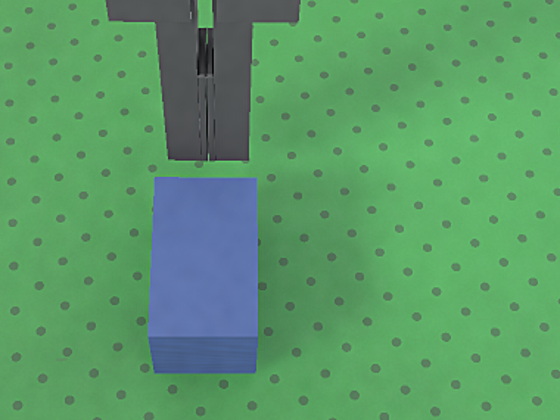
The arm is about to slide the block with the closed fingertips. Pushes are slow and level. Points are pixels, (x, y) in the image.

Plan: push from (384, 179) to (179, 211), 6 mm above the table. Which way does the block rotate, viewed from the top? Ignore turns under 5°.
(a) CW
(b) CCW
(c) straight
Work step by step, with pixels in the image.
In the image, it goes mostly left.
The center of mass is at (205, 276). Projected to the push's height, it's at (205, 287).
The push's line passes above the center of mass.
Pushing left, above the center of mass, turns it counterclockwise.
Answer: b
